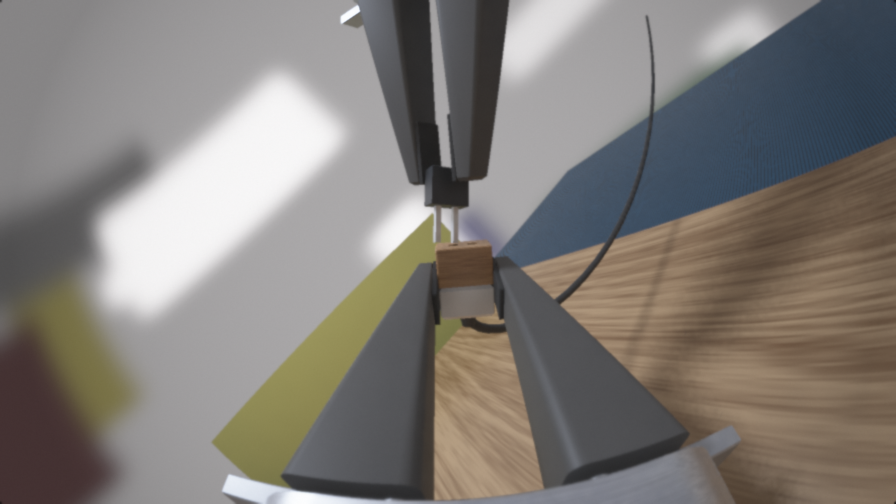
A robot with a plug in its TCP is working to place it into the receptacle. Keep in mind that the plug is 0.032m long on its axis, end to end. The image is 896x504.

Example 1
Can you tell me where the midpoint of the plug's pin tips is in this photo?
[446, 242]

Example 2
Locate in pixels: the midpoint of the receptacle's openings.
[462, 244]

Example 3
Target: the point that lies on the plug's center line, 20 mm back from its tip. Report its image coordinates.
[446, 196]

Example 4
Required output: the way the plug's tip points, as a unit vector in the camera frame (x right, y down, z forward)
[-0.01, 1.00, -0.03]

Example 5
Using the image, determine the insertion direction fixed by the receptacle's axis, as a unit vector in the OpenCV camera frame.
[0.08, 0.97, 0.21]

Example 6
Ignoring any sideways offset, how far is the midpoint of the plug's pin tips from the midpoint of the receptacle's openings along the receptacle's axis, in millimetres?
1.3 mm

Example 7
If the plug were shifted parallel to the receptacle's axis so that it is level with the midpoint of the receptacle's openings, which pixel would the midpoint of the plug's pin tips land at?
[446, 245]

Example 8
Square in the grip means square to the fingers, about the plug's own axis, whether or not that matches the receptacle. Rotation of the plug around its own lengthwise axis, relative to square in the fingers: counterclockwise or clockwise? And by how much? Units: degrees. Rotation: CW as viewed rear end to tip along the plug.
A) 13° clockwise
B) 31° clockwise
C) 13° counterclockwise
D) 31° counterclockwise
B

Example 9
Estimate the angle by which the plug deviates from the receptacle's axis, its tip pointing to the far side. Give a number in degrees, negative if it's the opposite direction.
-14

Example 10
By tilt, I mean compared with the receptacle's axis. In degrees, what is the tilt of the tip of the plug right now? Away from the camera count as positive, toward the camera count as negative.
-14°

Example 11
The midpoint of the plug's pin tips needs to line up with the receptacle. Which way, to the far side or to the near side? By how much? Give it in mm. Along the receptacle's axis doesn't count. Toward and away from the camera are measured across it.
Unclear from this view: somewhere between 5.0 mm to the near side and 5.0 mm to the far side. A closer look or another angle would help.

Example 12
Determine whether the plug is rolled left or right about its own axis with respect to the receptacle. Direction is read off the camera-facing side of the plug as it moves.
Right

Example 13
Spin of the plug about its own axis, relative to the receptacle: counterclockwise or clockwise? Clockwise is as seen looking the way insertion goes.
Counterclockwise

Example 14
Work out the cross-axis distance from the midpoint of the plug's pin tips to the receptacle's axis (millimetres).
7.0
